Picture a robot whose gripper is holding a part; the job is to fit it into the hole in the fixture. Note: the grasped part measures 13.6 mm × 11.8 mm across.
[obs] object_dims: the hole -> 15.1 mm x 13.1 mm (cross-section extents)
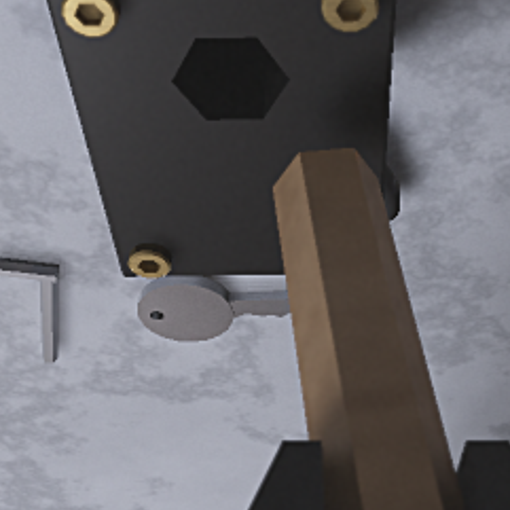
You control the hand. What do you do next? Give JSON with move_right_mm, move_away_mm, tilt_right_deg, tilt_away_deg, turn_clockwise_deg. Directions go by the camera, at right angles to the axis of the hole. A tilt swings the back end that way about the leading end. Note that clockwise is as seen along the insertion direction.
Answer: {"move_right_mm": -12.4, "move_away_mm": -9.6, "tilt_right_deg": -7, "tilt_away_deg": -1, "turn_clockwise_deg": -1}
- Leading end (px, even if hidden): (324, 178)
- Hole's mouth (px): (230, 80)
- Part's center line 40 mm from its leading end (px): (385, 477)
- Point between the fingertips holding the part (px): (390, 460)
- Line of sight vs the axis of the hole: 38°
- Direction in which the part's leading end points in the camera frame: [-0.13, -0.71, 0.69]
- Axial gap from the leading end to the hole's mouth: 7.3 mm
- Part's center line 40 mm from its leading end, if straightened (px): (332, 474)
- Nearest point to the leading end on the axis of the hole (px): (226, 117)
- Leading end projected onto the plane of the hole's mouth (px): (323, 140)
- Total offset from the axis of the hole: 15.7 mm
